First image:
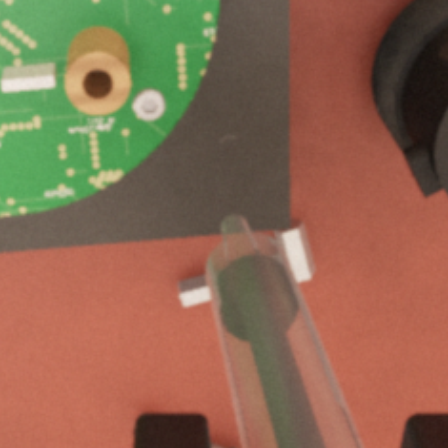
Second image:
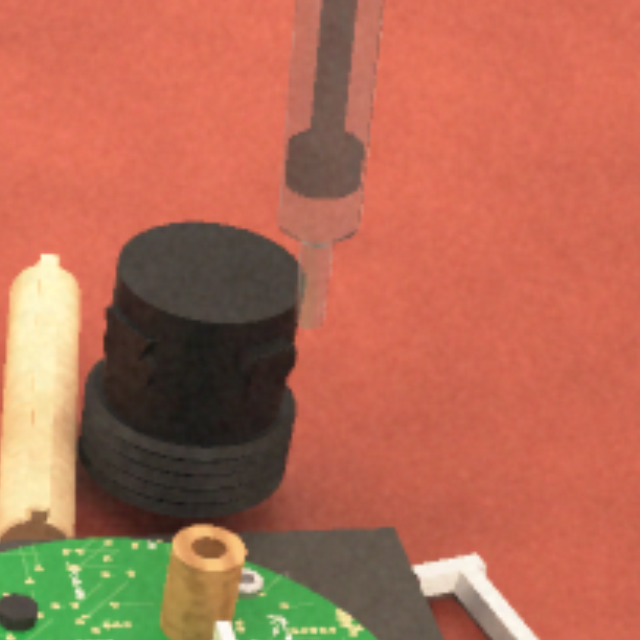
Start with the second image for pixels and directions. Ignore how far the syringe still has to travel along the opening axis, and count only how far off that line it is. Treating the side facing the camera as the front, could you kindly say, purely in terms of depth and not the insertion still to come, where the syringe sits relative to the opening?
Behind it
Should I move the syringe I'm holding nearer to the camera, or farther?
I should move it nearer.
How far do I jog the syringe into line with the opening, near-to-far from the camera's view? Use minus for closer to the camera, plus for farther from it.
-27 mm
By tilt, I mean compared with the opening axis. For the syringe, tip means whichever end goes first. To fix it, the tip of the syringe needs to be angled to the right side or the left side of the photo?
It needs to be angled to the left side.
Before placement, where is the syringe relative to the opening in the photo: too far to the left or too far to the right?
It's too far to the right.
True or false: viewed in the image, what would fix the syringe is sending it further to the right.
False
